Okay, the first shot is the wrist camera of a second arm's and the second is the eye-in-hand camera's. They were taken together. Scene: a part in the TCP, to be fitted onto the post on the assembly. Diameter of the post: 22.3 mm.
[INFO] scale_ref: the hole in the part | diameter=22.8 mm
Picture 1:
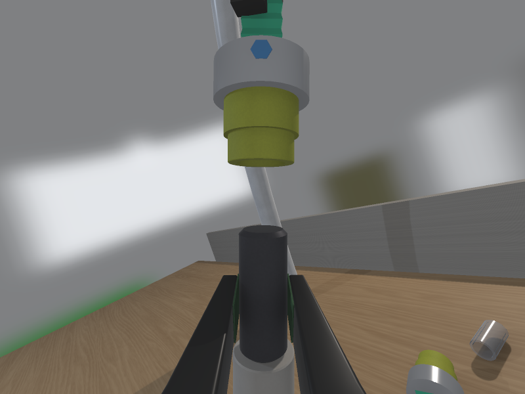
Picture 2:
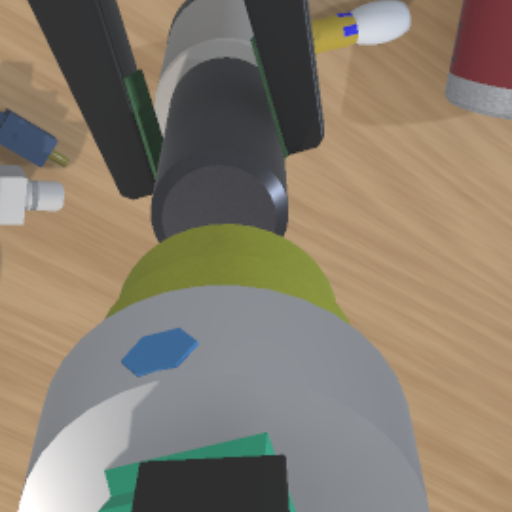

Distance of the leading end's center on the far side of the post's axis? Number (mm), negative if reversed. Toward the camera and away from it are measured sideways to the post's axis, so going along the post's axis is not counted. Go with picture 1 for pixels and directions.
3
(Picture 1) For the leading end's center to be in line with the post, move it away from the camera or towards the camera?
Towards
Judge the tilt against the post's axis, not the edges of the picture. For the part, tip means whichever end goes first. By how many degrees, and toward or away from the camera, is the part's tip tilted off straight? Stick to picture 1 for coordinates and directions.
3.7 degrees, toward the camera.
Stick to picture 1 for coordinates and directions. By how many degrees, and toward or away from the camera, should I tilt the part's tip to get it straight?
3.7 degrees, away from the camera.
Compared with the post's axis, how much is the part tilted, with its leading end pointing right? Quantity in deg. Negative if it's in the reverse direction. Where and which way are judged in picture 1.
-0.7
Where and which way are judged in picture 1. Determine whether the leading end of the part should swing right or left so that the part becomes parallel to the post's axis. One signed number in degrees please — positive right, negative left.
0.7
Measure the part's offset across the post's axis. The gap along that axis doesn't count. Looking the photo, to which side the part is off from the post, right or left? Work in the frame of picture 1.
Left
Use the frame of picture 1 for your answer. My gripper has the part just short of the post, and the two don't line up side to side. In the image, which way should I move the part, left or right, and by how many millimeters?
Right, 1 mm
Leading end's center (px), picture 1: (260, 163)
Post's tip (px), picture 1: (263, 228)
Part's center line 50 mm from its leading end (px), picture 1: (261, 57)
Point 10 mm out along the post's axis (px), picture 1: (262, 207)
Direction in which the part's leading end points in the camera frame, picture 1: [-0.01, 1.00, -0.02]
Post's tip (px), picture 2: (219, 219)
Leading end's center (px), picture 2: (226, 321)
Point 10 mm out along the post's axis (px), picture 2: (217, 244)
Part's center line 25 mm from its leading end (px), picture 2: (224, 429)
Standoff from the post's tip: 30 mm
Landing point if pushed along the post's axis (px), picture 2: (229, 234)
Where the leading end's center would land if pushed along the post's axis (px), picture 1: (261, 227)
